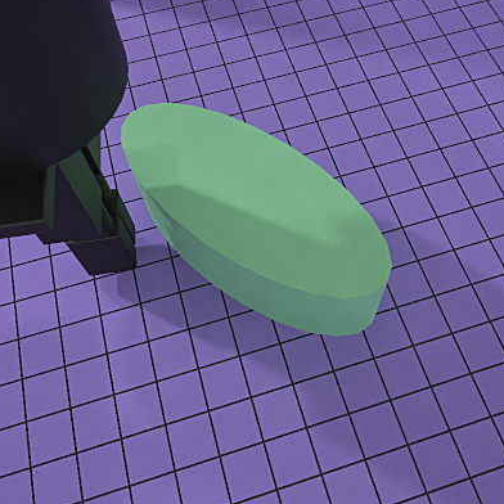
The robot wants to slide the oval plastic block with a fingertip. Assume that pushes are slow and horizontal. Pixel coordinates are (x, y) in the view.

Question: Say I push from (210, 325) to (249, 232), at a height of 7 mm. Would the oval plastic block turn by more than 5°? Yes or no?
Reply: No
